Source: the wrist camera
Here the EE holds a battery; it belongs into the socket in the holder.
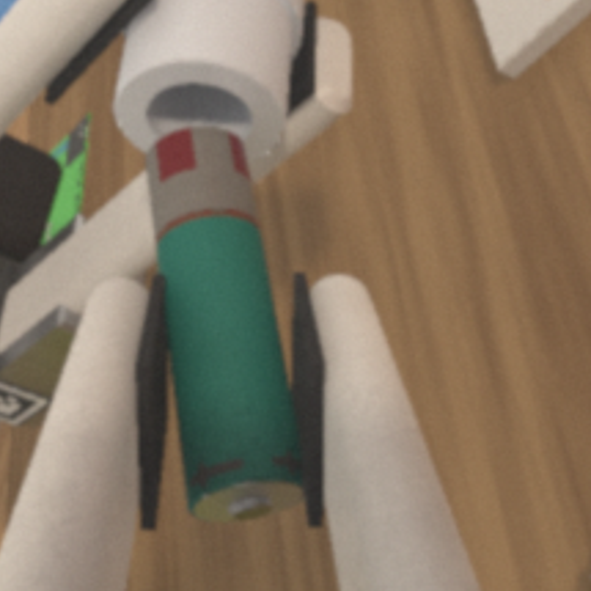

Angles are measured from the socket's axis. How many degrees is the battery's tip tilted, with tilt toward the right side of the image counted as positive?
-13.2°

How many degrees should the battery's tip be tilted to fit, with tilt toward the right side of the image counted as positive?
13.2°

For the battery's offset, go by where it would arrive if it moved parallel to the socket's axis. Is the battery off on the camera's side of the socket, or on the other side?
the other side

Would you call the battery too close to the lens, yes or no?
No
